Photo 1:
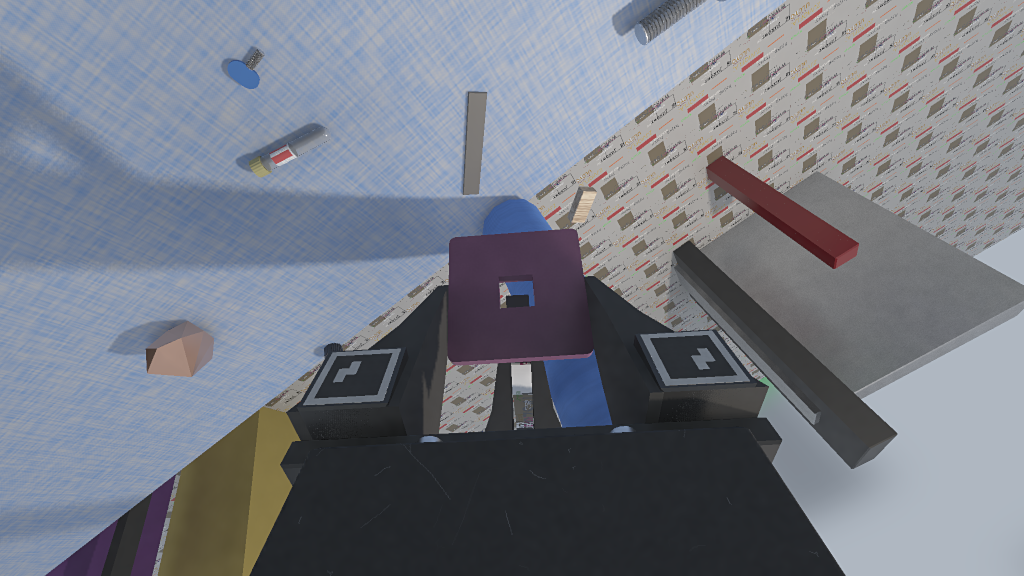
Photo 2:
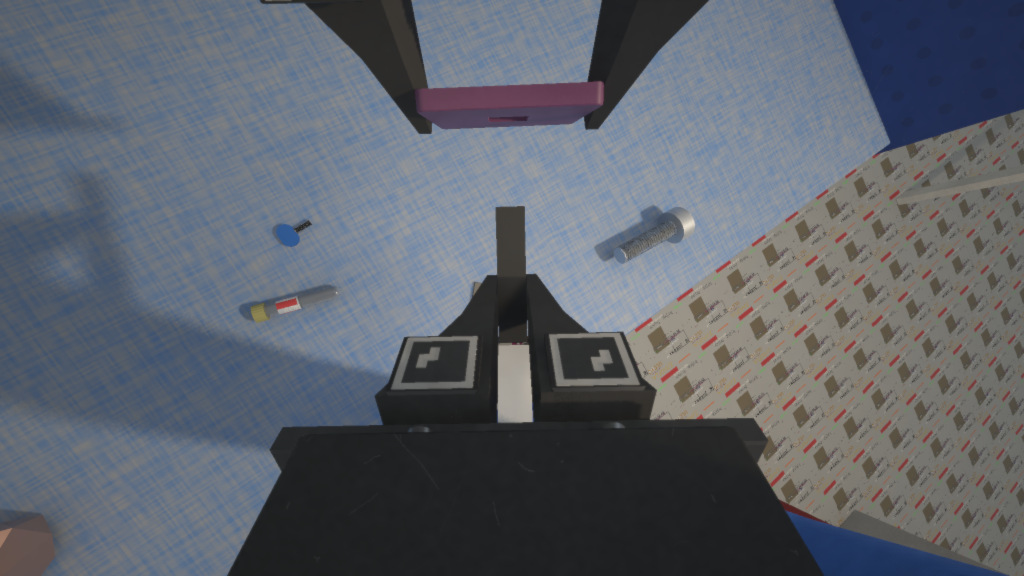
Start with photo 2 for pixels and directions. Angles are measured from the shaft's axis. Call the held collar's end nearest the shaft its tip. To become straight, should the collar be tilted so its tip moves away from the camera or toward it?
It should be tilted so its tip moves toward the camera.
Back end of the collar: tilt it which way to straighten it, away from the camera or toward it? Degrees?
Away from the camera, 11°
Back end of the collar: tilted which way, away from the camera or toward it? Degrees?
Toward the camera, 11°
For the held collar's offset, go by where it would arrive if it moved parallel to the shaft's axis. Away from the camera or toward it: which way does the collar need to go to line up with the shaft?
away
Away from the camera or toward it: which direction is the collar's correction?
Away from the camera.
